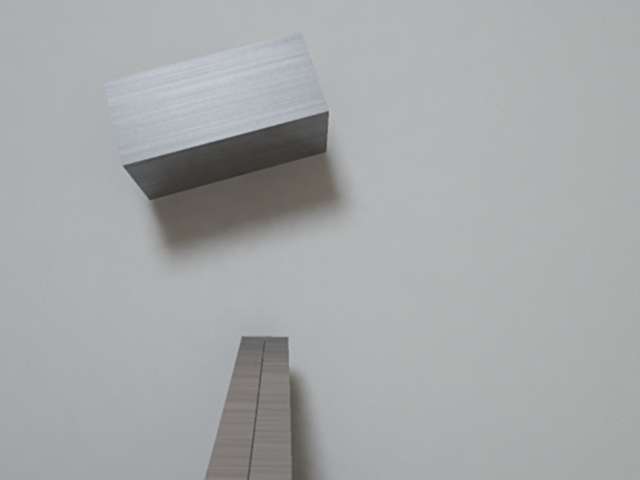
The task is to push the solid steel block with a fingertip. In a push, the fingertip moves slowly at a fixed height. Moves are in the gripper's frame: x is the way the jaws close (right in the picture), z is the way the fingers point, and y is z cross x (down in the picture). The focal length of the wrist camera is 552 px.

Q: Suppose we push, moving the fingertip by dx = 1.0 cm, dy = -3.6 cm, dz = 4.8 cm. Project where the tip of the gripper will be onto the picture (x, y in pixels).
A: (314, 114)

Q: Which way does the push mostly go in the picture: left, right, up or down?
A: up

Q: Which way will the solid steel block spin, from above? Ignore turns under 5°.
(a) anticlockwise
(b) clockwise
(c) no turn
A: a
